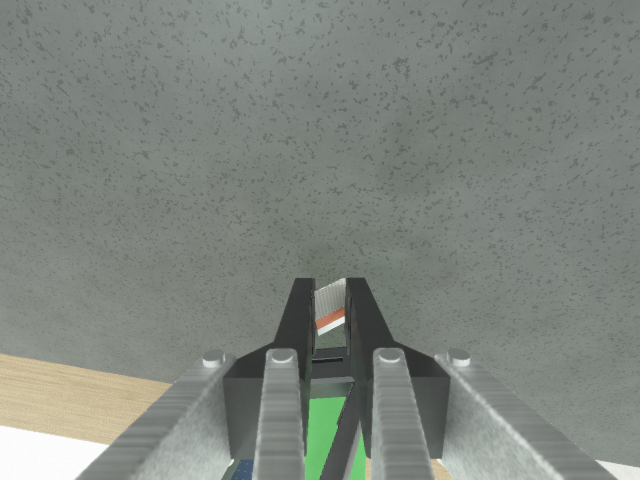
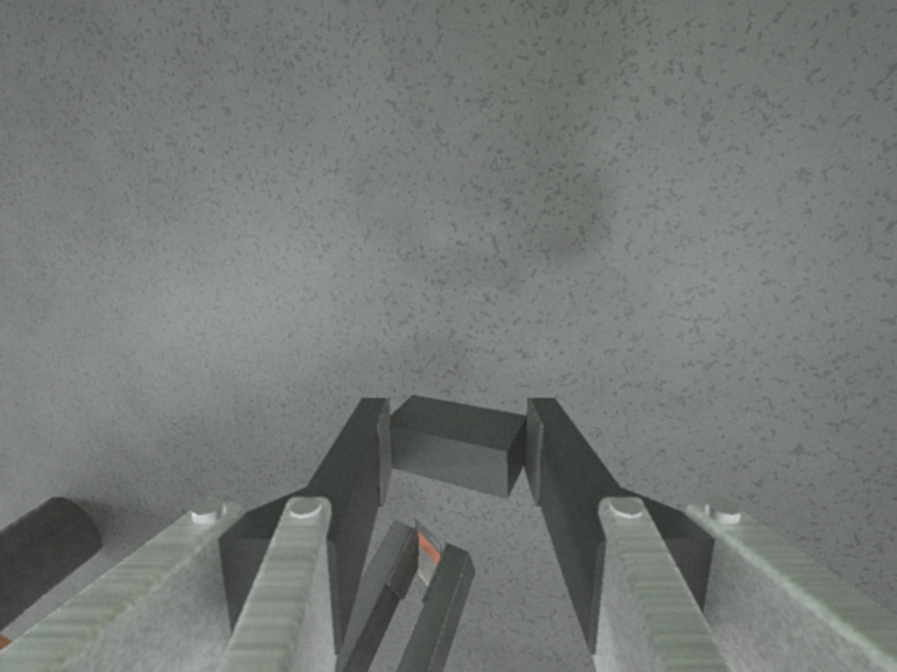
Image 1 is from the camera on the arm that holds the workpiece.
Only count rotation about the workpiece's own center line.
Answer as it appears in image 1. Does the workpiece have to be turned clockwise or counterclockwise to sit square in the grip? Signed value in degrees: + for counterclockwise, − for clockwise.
-27
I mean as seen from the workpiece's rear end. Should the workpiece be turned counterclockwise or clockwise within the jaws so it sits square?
clockwise
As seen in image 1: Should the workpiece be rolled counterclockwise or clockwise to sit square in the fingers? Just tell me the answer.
clockwise
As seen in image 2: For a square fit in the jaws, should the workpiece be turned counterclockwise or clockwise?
counterclockwise
